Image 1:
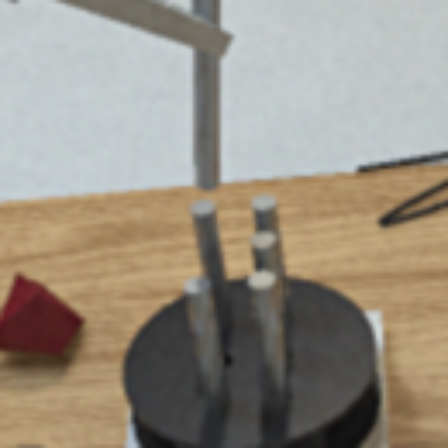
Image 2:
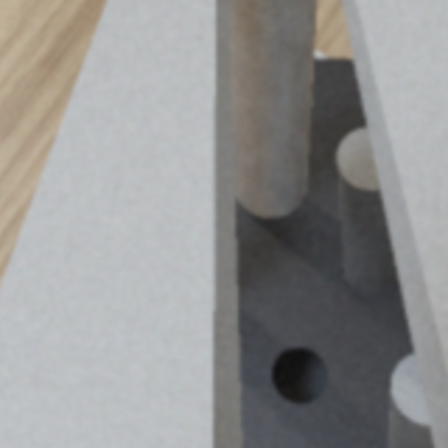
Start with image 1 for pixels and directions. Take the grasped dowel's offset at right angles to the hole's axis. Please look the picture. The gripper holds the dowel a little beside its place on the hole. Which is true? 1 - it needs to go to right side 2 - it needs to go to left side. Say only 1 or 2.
2
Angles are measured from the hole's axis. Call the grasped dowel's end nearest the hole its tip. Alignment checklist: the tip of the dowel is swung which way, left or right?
left
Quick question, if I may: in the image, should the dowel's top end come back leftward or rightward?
It should come back 7.3° leftward.
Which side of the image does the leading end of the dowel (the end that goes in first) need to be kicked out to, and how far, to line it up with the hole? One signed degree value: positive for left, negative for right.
-7.3°
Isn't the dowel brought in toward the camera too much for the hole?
No
